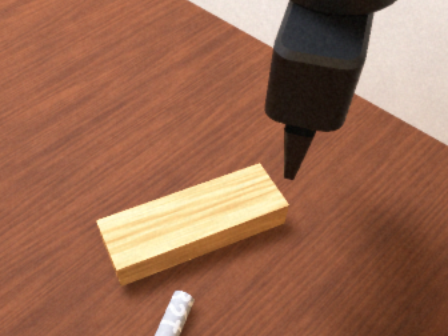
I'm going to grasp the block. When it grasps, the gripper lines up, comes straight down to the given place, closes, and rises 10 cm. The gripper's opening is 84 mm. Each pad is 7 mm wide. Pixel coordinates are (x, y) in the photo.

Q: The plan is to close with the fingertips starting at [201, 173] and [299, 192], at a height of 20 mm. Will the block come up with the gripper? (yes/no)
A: no
